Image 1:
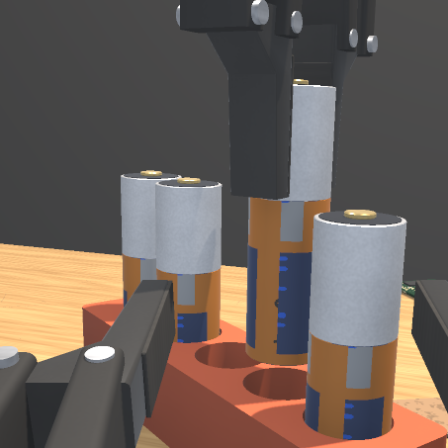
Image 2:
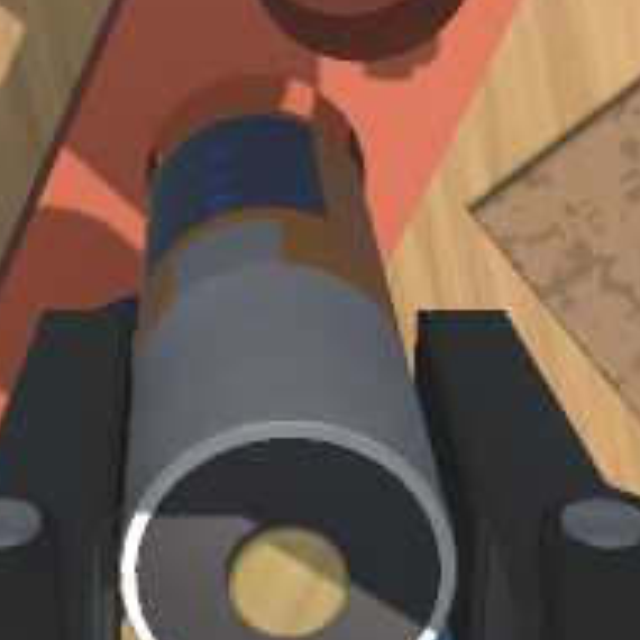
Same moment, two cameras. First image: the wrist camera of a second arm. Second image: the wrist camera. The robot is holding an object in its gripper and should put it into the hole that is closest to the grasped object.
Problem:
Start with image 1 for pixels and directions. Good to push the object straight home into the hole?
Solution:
Yes. It's lined up and straight, so push it straight in.
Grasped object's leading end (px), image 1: x=284, y=352
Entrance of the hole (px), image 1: x=283, y=382
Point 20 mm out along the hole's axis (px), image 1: x=285, y=313
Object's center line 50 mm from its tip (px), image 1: x=290, y=166
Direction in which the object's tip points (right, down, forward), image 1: [-0.03, 0.97, 0.22]
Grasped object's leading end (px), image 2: x=256, y=210
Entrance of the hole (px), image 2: x=255, y=180
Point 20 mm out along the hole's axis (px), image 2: x=262, y=248
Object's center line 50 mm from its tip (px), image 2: x=275, y=435
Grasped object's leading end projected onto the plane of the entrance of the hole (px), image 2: x=253, y=181
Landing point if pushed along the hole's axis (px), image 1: x=283, y=383
